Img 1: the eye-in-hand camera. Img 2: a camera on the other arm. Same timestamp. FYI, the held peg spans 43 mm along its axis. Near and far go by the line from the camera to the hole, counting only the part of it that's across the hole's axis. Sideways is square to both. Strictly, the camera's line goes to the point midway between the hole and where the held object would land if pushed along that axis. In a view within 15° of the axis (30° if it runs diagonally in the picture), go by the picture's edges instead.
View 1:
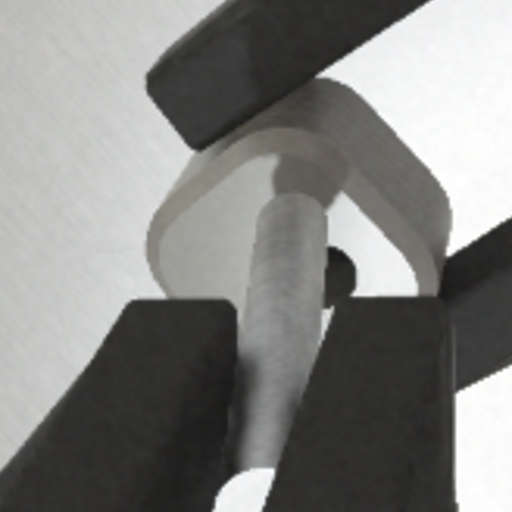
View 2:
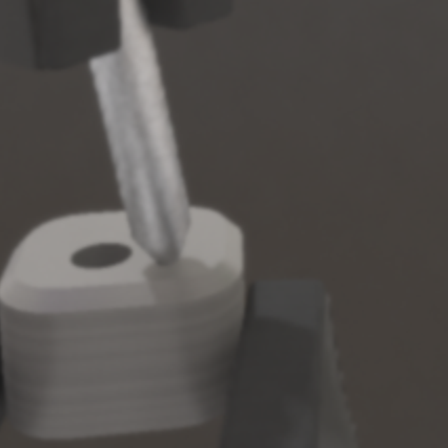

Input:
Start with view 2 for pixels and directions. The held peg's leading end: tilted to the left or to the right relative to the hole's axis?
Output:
right

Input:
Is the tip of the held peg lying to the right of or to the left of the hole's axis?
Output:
right

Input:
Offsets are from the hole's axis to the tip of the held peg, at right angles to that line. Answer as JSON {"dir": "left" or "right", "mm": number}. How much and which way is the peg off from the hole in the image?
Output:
{"dir": "right", "mm": 7}

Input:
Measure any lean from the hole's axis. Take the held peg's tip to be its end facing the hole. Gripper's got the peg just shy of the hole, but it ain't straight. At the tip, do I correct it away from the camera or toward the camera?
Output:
Toward

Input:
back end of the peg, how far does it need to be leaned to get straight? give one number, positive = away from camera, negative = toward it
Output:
+3°

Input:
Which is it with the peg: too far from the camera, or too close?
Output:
Too close to the camera, 4 mm.

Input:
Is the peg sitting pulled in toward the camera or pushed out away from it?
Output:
Pulled in toward the camera, 4 mm.
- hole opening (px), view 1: x=323, y=276
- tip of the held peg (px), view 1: x=294, y=203
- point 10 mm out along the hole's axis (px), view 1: x=302, y=329
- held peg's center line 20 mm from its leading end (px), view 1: x=282, y=321
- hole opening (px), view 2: x=101, y=255
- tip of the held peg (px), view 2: x=168, y=259
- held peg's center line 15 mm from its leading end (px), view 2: x=140, y=134
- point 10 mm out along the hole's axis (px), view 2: x=96, y=169
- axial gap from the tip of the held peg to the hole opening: 0 mm
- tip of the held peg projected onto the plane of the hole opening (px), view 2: x=168, y=262
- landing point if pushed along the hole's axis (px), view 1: x=295, y=202

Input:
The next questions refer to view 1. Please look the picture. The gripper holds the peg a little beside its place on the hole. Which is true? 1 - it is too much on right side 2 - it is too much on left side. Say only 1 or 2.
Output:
2
